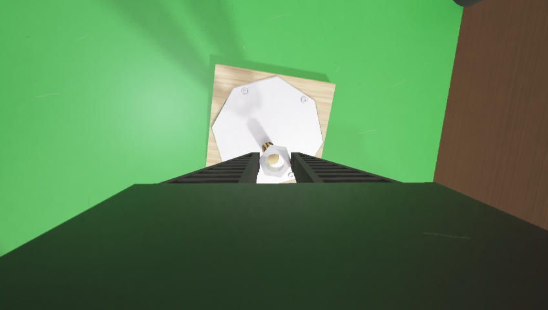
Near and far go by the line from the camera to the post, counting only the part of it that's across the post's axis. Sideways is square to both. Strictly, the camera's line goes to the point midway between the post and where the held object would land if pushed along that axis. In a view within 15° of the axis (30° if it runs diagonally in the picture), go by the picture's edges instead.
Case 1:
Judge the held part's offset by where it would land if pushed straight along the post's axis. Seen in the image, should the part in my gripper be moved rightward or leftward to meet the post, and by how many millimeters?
Leftward, 3 mm

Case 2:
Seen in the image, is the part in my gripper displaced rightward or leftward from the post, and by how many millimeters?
Rightward, 3 mm

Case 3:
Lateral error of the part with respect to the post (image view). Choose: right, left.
Right

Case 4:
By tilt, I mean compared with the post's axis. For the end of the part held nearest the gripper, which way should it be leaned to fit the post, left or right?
right

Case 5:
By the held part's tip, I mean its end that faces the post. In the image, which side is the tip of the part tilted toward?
Right

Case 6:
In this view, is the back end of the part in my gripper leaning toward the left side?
Yes

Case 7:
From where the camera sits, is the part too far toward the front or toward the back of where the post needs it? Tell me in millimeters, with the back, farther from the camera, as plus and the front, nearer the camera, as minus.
-3 mm

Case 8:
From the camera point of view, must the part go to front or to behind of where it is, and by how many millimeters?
To behind, 3 mm
